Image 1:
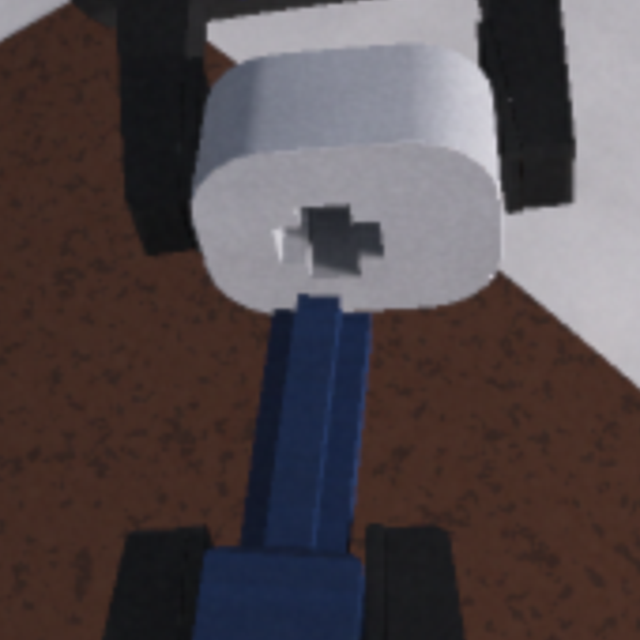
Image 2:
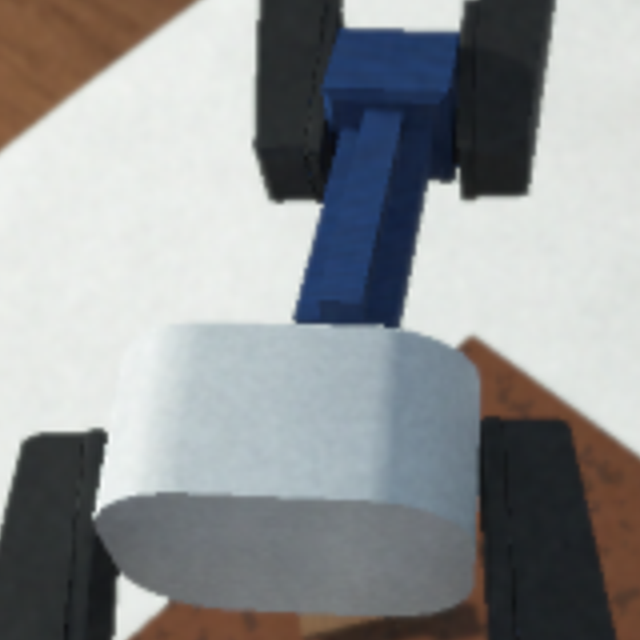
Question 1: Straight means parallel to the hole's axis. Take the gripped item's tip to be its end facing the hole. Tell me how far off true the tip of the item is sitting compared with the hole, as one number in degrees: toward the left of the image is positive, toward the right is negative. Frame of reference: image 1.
-4°
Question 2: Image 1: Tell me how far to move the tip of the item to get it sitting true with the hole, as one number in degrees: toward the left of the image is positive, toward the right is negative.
4°
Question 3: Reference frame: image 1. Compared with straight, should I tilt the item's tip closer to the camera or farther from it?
Farther from the camera.
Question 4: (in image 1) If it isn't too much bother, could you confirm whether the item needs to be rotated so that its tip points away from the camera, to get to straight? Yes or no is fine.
Yes
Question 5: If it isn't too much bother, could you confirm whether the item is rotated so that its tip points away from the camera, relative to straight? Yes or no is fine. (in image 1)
No
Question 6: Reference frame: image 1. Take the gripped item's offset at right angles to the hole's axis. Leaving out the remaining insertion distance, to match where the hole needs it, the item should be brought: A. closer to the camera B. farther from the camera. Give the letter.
A
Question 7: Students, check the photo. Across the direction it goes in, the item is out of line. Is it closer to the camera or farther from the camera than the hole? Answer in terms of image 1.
Farther
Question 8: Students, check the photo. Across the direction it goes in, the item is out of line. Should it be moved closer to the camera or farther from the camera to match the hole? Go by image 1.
Closer
